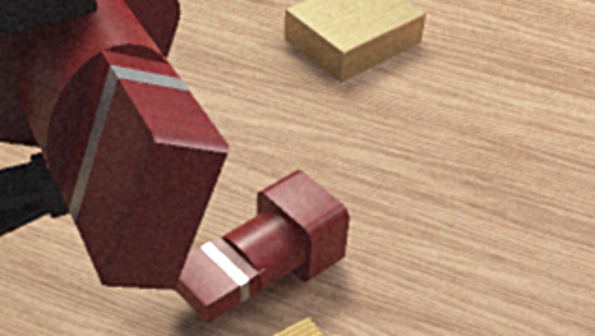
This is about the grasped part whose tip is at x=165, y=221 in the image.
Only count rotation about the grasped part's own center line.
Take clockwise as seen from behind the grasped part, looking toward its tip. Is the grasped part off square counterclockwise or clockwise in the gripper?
Counterclockwise
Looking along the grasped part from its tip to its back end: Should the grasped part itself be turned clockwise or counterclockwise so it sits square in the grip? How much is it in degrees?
Counterclockwise, 26.3°
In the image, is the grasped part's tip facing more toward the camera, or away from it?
Toward
